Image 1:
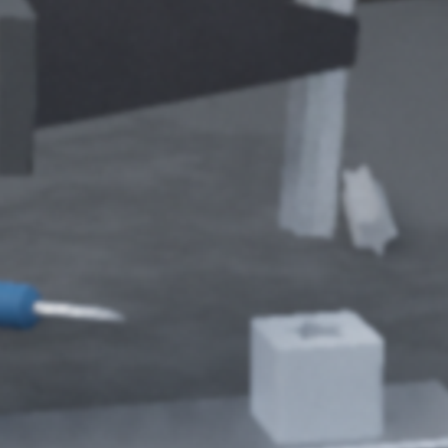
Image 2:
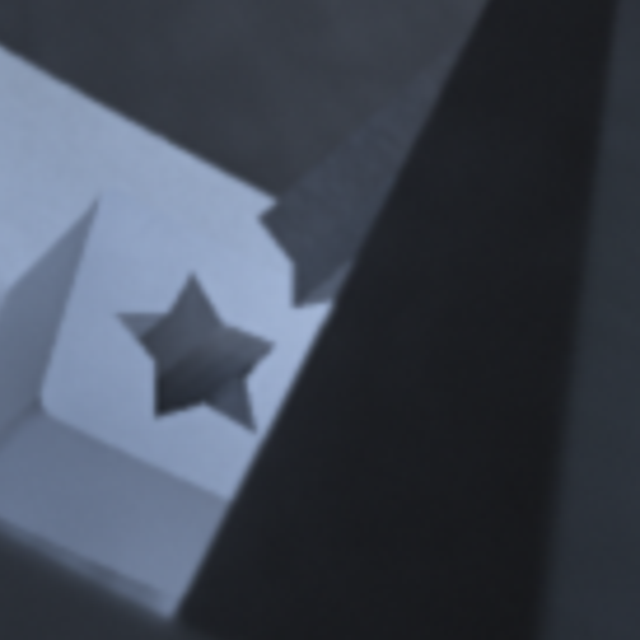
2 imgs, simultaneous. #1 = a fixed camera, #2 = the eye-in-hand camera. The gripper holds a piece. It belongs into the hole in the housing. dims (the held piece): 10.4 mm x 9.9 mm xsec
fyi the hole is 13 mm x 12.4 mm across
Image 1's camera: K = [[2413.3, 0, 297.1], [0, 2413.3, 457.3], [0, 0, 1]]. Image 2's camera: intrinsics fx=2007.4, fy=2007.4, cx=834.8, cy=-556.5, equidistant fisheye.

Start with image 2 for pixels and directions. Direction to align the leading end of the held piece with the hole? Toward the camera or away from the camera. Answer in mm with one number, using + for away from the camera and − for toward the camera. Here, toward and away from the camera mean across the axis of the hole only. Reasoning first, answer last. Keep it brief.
Image 2: tip at (328, 261), hole at (199, 356)
Image 1: tip at (309, 230), hole at (315, 330)
Let g be the gap along the axis, d the offset away from image 2's camera, and s the offset downward in image 2
s ≈ 0.5 mm
In image 2 it looks 10.4 mm out along the axis: 0.6 g + 0.8 d = 10.4
In image 1 it looks 18.1 mm out along the axis: 0.96 g - 0.07 d - 0.27 s = 18.1
Solving: g = 18.9 mm, d = -1.2 mm
So: +1.2
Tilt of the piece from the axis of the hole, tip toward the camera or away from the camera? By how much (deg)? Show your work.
Tip at (328, 261)
10 mm back along its center line: (417, 187)
If it were straight, that would be at (410, 192)
The difference has a component of 8.5 px away from the camera
At about 11.52 px/mm, that's 8.5 / 11.52 = 0.7 mm
Its rear end leans asin(0.7 / 10) = 4° that way, so its tip points toward the camera
So: 4° toward
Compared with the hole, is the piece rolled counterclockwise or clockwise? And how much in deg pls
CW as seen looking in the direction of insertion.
3° clockwise
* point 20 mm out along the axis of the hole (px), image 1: (316, 224)
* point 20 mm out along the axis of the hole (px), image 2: (341, 238)
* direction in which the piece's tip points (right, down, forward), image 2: [-0.68, 0.67, 0.31]
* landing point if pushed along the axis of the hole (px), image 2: (194, 370)
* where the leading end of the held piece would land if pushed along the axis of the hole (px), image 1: (308, 330)
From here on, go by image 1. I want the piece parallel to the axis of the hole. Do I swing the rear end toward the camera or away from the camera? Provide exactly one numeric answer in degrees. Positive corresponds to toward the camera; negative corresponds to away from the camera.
-1
